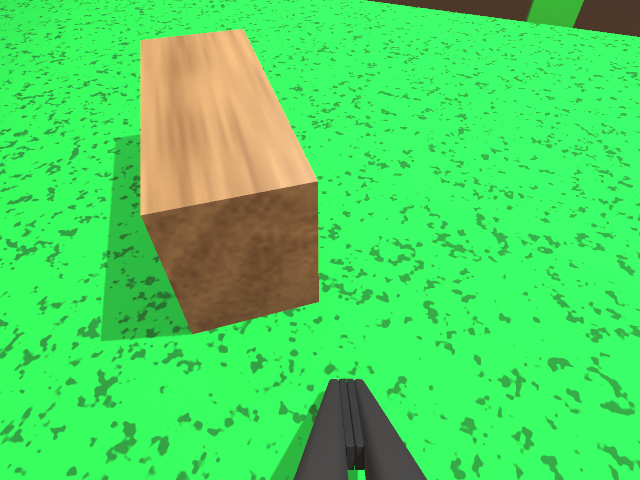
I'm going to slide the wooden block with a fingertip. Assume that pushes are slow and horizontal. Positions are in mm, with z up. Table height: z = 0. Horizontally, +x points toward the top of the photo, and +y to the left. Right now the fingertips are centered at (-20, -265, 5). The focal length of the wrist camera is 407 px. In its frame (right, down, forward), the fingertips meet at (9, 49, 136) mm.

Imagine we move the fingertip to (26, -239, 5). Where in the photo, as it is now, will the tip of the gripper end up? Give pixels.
(280, 280)

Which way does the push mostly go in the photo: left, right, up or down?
up

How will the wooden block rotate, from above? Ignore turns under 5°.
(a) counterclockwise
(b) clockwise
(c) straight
c
